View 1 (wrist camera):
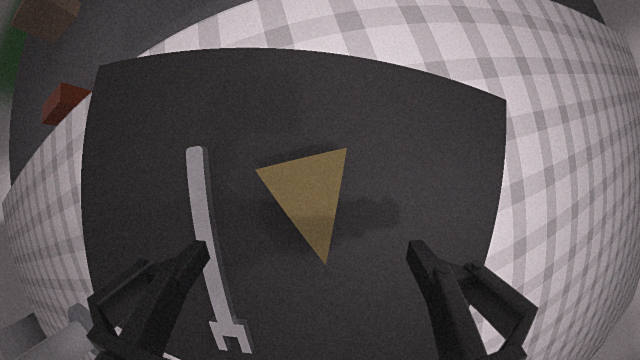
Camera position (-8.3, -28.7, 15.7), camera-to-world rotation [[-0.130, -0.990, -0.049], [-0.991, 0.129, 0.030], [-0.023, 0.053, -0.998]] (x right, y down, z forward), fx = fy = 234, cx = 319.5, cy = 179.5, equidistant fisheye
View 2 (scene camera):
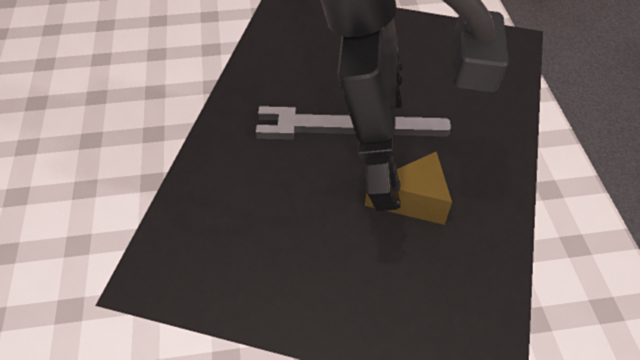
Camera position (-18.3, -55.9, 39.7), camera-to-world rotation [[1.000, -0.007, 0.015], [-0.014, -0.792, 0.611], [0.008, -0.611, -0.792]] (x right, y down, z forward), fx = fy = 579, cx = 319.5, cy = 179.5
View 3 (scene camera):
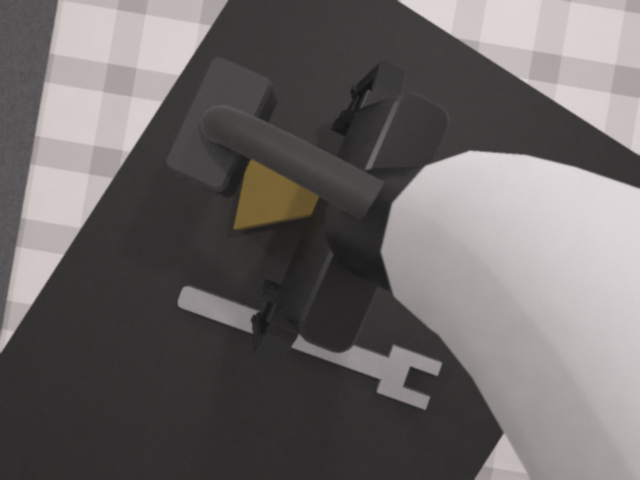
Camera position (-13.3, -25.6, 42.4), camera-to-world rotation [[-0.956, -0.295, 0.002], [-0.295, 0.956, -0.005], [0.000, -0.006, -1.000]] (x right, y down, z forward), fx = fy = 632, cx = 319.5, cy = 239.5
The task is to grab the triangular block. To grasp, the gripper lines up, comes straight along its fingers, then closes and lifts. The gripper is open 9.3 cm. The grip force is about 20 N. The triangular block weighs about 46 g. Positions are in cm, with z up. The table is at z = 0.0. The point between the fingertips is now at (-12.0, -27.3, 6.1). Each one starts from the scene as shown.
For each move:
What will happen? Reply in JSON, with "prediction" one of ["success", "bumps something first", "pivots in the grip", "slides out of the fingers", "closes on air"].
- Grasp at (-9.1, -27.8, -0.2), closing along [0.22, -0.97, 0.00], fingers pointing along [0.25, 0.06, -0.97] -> {"prediction": "bumps something first"}
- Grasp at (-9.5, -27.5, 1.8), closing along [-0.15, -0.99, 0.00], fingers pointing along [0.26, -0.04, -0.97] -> {"prediction": "success"}
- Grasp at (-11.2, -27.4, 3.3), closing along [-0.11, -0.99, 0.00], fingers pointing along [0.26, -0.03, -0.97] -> {"prediction": "slides out of the fingers"}
